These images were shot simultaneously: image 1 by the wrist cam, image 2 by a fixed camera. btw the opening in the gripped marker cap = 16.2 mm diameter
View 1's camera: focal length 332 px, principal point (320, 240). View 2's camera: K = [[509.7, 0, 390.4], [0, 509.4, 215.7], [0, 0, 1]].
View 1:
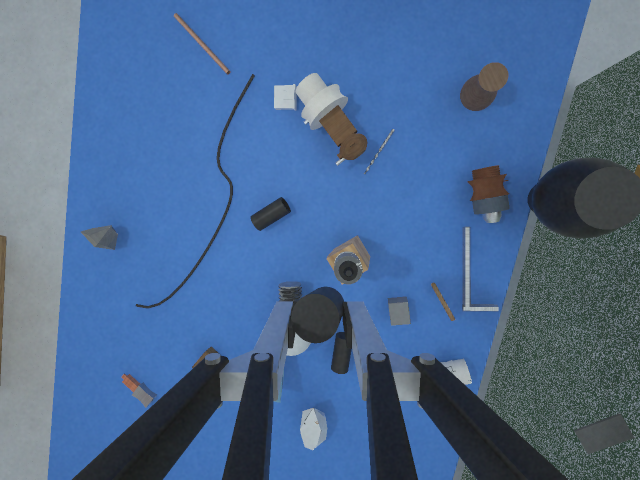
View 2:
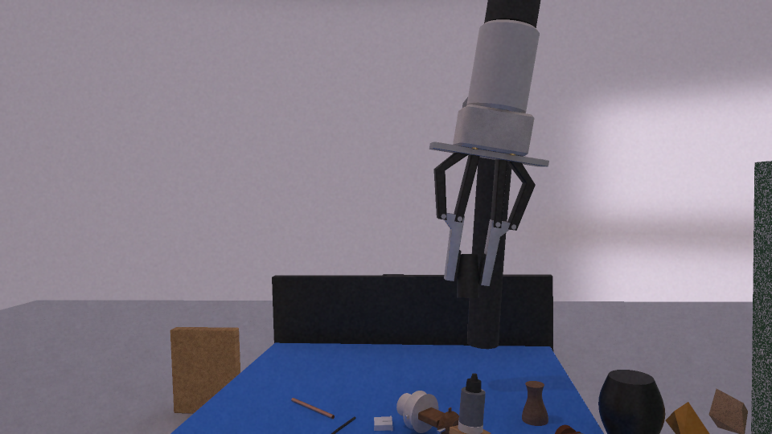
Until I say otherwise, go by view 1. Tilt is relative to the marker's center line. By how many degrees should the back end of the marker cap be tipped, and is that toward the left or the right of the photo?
4°, toward the right.
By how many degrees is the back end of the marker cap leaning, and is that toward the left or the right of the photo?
4°, toward the left.
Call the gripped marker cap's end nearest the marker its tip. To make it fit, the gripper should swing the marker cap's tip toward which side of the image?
Left
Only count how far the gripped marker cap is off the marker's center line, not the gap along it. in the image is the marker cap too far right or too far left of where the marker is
too far left
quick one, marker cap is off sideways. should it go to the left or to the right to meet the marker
to the right
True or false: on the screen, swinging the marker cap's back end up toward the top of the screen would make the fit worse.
True
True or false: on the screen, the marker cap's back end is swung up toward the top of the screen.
True
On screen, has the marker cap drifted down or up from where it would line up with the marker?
Down
